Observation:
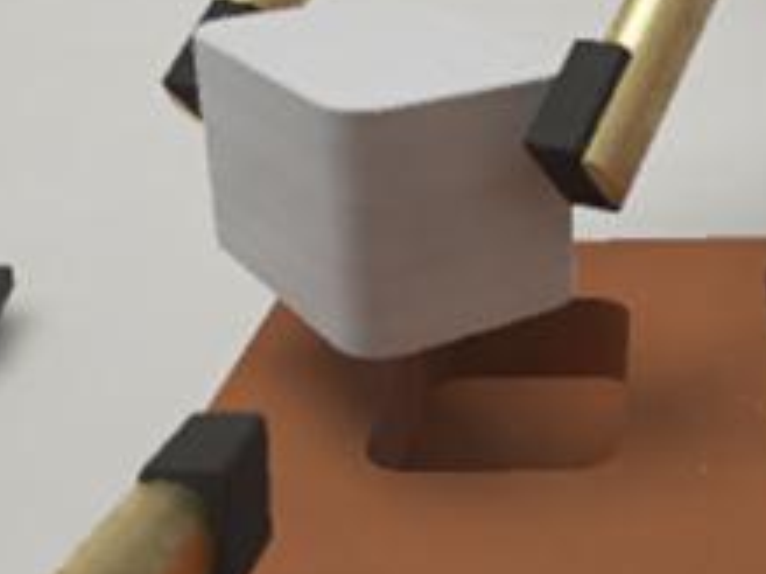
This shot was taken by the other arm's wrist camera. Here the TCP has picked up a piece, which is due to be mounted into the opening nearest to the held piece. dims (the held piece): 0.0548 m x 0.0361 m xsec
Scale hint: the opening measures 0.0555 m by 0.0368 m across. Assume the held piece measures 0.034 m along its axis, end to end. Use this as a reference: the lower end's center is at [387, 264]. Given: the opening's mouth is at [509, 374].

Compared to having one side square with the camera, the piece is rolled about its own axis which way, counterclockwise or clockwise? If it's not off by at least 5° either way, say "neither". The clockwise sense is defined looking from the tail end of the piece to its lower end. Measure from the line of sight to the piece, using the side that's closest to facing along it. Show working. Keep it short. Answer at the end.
Across its lower end, its midline runs from [273, 295] to [491, 237]
Square to the camera, that would run from [263, 273] to [508, 256]
So it's rolled about 26° counterclockwise
=> counterclockwise
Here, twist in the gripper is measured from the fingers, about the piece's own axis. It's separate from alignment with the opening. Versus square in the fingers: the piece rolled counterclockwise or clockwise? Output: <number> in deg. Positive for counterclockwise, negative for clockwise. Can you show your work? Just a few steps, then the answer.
Across its lower end, its midline runs from [273, 295] to [491, 237]
Square in the fingers, that would run from [300, 309] to [463, 226]
So it's rolled about 21° clockwise
=> -21
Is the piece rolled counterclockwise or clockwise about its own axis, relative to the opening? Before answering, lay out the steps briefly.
Across its lower end, its midline runs from [273, 295] to [491, 237]
Matched to the opening, that would run from [268, 262] to [508, 267]
So it's rolled about 39° counterclockwise
=> counterclockwise
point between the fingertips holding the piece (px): [371, 144]
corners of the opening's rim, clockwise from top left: [423, 300], [631, 297], [620, 470], [354, 472]
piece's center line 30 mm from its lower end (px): [375, 69]
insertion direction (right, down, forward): [0.04, 0.93, 0.36]
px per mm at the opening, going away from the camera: 3.0
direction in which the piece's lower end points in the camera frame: [0.00, 0.93, 0.36]
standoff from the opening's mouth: 20.9 mm
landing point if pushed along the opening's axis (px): [401, 388]
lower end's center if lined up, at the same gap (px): [500, 251]
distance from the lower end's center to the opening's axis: 16.9 mm
